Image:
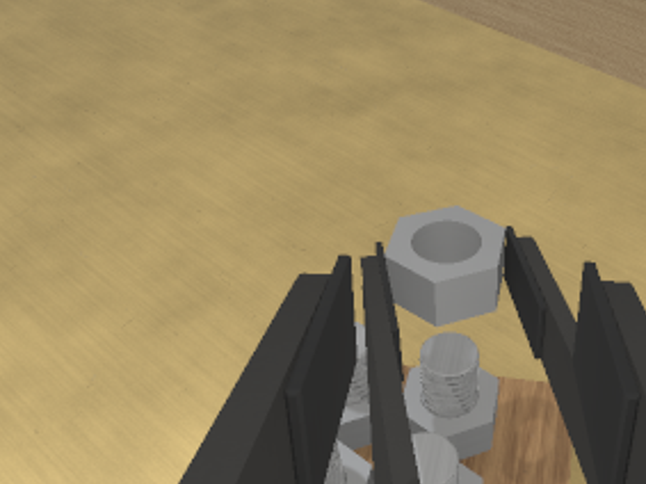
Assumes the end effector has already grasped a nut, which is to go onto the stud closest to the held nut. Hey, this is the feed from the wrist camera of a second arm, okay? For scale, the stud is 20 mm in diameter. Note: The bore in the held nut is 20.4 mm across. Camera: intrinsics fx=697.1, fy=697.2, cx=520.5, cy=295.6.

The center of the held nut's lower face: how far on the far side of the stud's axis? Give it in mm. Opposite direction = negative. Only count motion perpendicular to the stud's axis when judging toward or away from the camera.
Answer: +5
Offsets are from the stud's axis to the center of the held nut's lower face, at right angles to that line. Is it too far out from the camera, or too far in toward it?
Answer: Too far out from the camera, 5 mm.
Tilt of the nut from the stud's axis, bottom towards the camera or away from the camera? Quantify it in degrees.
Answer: 2° towards
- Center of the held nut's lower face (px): (447, 285)
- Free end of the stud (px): (449, 352)
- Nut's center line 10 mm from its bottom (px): (447, 260)
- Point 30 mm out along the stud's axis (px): (447, 285)
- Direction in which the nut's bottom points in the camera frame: [-0.05, 0.74, 0.67]
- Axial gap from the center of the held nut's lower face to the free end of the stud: 25 mm
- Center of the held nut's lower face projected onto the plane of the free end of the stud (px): (449, 341)
